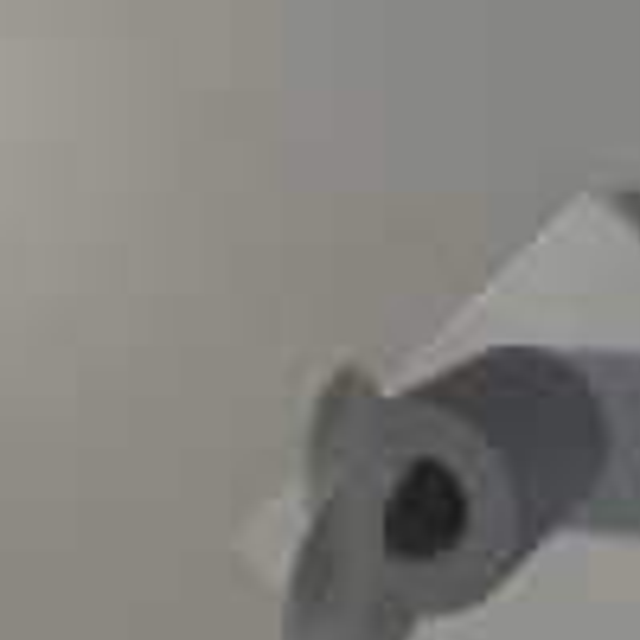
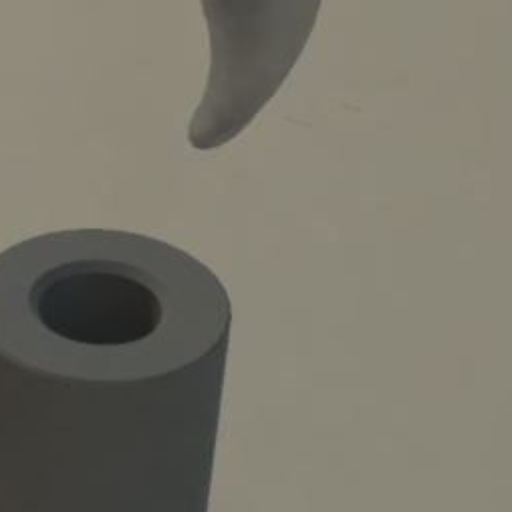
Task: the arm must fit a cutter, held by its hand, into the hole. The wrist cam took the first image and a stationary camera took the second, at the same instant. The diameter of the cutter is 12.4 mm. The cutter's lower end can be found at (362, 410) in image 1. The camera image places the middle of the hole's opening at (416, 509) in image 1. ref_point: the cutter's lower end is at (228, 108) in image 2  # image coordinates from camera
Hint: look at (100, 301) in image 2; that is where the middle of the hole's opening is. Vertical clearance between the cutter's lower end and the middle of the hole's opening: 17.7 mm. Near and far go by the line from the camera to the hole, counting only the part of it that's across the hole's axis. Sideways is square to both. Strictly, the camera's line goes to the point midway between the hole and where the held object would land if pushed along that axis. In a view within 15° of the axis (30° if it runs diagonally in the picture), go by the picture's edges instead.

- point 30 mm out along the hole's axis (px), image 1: (321, 577)
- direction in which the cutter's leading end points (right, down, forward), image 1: [0.01, -0.31, 0.95]
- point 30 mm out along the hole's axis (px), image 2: (118, 46)
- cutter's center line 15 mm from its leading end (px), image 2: (250, 19)
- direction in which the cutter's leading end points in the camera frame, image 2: [-0.05, 0.41, 0.91]
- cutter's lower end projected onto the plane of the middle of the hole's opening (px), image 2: (211, 249)
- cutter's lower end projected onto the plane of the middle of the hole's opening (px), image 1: (414, 383)

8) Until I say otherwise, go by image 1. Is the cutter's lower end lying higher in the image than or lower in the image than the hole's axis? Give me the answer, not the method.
higher

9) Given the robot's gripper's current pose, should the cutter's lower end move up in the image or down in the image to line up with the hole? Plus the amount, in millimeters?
down, 13 mm

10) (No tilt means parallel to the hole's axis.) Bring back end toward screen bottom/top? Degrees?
Toward screen top, 23°

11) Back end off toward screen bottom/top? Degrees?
Toward screen bottom, 23°

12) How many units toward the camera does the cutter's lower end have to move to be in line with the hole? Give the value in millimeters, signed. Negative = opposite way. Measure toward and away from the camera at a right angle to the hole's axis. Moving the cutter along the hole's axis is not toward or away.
-9

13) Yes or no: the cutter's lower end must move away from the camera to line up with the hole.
yes

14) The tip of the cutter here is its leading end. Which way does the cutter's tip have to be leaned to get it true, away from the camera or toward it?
Toward

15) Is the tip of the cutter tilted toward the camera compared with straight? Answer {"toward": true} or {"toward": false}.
{"toward": false}
